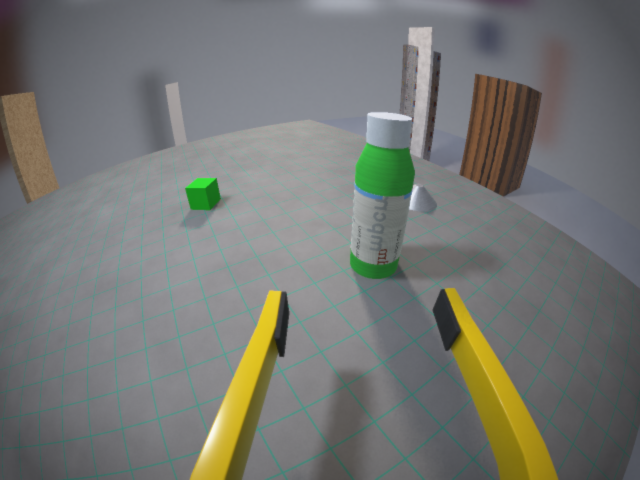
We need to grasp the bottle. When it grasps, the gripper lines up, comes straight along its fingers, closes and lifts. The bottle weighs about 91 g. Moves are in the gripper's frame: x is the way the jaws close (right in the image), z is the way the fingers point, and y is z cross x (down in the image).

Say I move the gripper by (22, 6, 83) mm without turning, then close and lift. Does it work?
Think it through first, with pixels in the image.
Open fingertips: (333, 217) and (426, 218)
Their height above the table: 47 mm
Way in: clear.
The fingers overlap it by 14 mm from their tips.
Width at the pads: 37 mm
Once gripped, the pads press on it about 15° from head-on.
Weight: about 91 g
Center of mass: (381, 206)
The pads can hold that.
Answer: Yes.

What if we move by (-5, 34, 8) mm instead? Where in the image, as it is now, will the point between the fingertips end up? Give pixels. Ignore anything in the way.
(348, 331)
